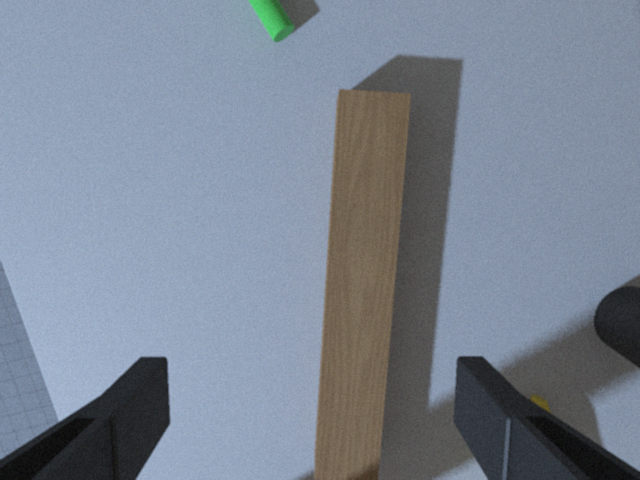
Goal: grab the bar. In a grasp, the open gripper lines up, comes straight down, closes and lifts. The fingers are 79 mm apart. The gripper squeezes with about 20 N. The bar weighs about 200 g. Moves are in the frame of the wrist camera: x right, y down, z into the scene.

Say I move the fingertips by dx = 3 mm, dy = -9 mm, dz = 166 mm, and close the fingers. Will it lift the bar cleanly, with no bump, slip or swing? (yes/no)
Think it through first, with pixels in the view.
Open fingertips: (265, 286) and (378, 286)
Their height above the table: 9 mm
Way in: a finger hits the bar at (384, 280).
Answer: no

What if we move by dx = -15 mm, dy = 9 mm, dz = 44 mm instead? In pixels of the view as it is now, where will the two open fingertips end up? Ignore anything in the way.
(175, 370) and (377, 369)

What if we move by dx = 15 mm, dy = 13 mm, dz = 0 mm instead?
(222, 438) and (506, 437)

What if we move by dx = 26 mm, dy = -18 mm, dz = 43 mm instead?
(280, 300) and (483, 300)

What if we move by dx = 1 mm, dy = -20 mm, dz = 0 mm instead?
(172, 320) and (457, 320)
